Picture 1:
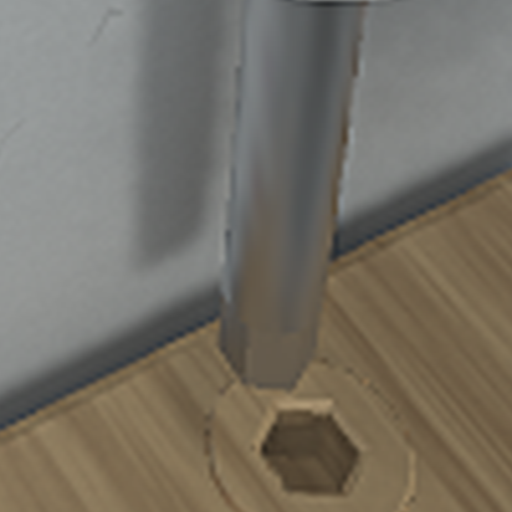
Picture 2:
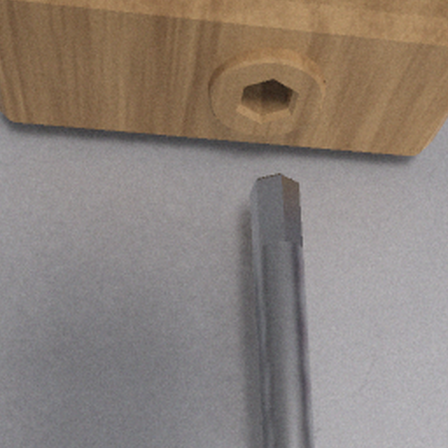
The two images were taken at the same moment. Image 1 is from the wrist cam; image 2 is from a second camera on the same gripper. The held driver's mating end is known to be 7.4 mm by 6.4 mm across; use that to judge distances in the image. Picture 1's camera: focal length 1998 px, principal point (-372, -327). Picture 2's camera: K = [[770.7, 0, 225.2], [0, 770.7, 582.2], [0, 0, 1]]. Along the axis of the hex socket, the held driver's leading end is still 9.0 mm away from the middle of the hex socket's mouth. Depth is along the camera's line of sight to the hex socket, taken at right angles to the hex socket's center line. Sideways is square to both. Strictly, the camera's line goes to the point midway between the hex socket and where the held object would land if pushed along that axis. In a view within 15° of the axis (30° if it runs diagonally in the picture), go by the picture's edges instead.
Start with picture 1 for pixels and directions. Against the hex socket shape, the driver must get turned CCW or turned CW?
CCW

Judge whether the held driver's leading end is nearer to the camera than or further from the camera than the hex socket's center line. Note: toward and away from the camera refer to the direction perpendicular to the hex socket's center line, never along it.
Further

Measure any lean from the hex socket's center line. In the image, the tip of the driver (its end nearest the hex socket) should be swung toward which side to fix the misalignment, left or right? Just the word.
left

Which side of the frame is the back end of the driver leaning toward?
Left

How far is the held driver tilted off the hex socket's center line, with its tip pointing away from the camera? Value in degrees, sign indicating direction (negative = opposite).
2

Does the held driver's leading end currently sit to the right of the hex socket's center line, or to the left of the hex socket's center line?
Left

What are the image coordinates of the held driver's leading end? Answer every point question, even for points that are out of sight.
(265, 353)

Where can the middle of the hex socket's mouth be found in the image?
(310, 446)

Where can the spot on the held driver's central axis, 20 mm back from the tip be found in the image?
(280, 220)

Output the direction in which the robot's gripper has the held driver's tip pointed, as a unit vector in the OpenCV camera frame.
[0.16, 0.72, 0.68]

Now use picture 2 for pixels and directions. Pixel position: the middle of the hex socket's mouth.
(266, 102)

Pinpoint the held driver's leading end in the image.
(273, 185)

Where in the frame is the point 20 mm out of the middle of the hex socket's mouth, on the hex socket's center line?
(266, 244)

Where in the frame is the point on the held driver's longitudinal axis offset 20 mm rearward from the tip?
(281, 322)

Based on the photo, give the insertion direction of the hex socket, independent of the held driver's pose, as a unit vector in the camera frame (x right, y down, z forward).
[0.00, -1.00, 0.03]

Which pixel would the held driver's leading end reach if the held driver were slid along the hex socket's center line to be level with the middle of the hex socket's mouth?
(273, 124)

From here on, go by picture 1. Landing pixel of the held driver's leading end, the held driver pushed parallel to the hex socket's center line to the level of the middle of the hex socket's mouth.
(254, 408)
